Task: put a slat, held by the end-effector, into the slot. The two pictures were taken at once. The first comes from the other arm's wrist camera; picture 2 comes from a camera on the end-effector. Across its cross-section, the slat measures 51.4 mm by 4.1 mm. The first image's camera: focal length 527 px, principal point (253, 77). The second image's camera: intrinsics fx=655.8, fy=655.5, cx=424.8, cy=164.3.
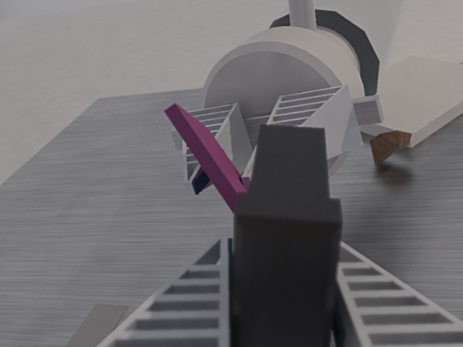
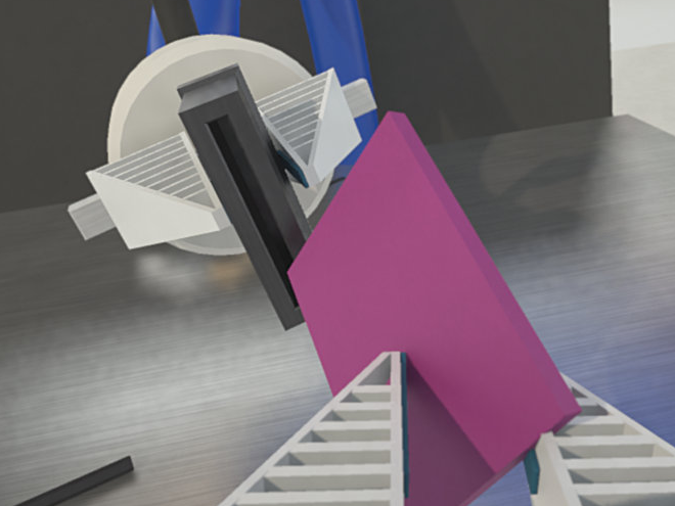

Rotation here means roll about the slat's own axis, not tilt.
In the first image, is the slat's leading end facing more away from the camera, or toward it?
toward
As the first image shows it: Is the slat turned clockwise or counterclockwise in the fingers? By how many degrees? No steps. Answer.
31° counterclockwise
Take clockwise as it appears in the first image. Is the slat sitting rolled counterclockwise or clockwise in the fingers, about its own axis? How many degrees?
31° counterclockwise
